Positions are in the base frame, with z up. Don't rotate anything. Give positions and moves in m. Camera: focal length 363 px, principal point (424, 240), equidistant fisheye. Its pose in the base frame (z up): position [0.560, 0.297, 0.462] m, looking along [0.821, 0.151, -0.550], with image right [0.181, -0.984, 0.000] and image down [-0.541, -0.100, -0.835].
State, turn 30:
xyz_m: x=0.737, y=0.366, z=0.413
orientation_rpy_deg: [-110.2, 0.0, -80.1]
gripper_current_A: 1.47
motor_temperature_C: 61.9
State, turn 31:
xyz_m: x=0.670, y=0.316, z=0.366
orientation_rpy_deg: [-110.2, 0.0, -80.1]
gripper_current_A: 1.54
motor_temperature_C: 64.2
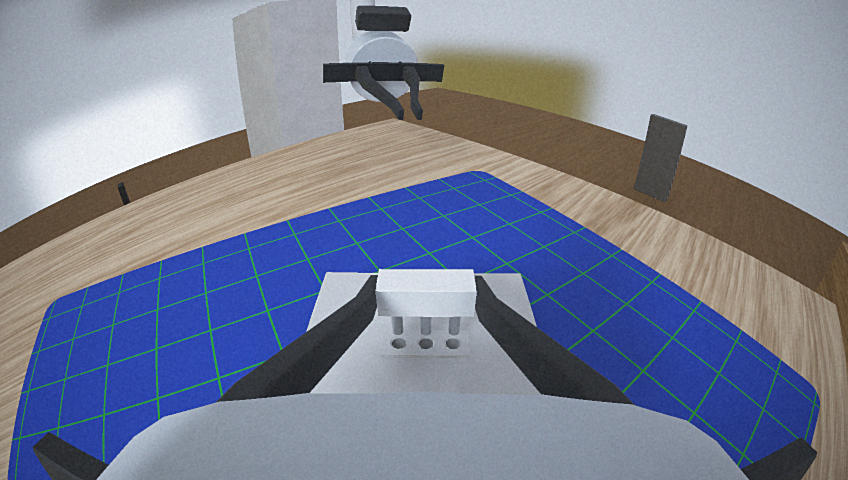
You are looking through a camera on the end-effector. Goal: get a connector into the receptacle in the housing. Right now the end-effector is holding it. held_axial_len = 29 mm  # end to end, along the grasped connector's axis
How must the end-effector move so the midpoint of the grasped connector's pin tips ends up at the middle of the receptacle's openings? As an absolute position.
x=0.670, y=0.316, z=0.358
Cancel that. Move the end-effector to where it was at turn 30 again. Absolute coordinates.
x=0.737, y=0.366, z=0.413
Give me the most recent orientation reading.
[-110.2, 0.0, -80.1]
